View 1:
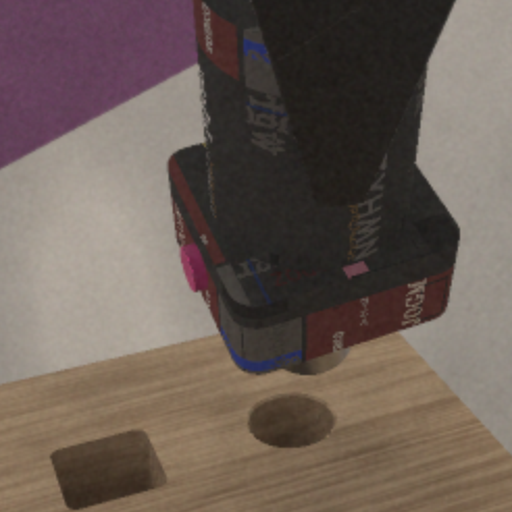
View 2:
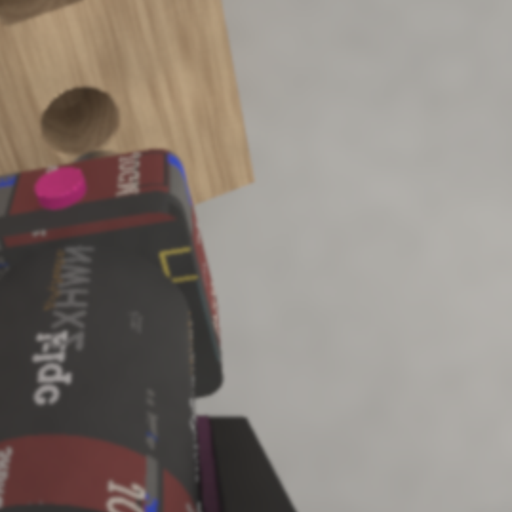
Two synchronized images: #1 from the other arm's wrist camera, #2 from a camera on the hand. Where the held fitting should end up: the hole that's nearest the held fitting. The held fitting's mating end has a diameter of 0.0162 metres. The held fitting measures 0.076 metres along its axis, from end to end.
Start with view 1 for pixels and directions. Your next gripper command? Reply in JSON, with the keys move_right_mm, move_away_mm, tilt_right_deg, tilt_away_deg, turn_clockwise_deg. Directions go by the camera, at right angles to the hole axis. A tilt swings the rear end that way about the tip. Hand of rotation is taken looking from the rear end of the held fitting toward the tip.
{"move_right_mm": -3.6, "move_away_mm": -1.2, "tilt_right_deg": -1, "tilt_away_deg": 19, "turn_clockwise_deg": 0}

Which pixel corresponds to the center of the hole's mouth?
(291, 419)

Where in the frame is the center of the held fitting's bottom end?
(307, 341)

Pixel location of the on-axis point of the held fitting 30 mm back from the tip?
(309, 226)

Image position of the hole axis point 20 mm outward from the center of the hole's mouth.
(287, 331)

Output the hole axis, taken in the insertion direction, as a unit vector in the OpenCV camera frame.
[0.02, 0.82, 0.57]

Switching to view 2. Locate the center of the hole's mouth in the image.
(80, 123)

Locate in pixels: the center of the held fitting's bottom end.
(104, 183)

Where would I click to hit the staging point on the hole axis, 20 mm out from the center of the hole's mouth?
(105, 177)

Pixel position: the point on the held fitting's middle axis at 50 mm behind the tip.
(80, 397)

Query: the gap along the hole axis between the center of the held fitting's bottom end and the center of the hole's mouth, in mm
16.9 mm

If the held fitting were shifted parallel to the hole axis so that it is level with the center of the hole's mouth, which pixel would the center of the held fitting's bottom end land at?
(83, 137)

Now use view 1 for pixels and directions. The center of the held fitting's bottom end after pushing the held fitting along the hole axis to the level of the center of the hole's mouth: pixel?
(309, 415)

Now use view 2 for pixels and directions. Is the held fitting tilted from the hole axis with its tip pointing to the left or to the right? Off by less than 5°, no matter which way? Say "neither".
Right

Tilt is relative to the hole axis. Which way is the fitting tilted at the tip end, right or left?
Right
